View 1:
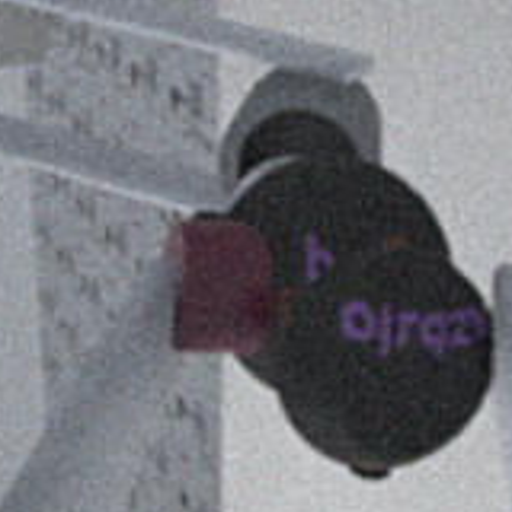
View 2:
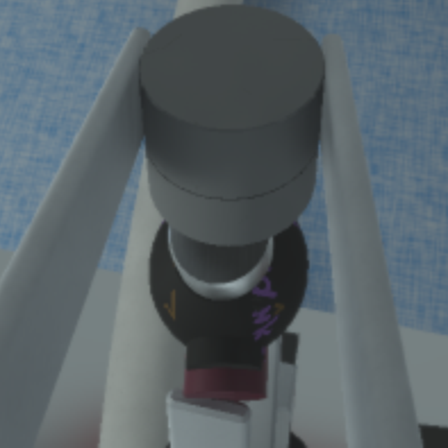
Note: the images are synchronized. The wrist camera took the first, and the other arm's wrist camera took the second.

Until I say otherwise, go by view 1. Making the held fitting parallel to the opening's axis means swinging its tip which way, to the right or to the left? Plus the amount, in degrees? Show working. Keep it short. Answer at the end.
Tip at [286, 211]
50 mm back along its center line: [403, 381]
If it were straight, that would be at [235, 385]
The difference has a component of 162.2 px to the right
At about 9.75 px/mm, that's 162.2 / 9.75 = 16.6 mm
Its tail end leans asin(16.6 / 50) = 19° that way, so its tip points to the left
Answer: right, 19°

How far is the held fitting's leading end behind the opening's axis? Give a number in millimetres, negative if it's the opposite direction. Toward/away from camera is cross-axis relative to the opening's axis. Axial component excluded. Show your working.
View 1: tip at [286, 211], opening at [299, 168]
View 2: tip at [220, 229], opening at [232, 172]
Let g be the gap along the axis, d the offset away from view 1's camera, and s the offset to the right in view 1
s ≈ 0.1 mm
In view 1 it looks 6.7 mm out along the axis: 0.32 g + 0.95 d = 6.7
In view 2 it looks 9.2 mm out along the axis: 0.64 g + 0.03 d - 0.77 s = 9.2
Solving: g = 14.4 mm, d = 2.2 mm
Answer: 2.2

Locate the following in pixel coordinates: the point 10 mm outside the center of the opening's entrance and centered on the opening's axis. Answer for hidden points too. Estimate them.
[292, 188]

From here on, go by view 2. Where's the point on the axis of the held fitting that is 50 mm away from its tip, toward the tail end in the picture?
[237, 296]

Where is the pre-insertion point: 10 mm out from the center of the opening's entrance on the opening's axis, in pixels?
[232, 212]

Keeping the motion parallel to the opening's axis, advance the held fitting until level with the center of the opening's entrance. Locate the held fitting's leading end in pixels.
[219, 172]

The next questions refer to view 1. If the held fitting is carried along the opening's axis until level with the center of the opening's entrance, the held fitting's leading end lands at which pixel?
[296, 181]
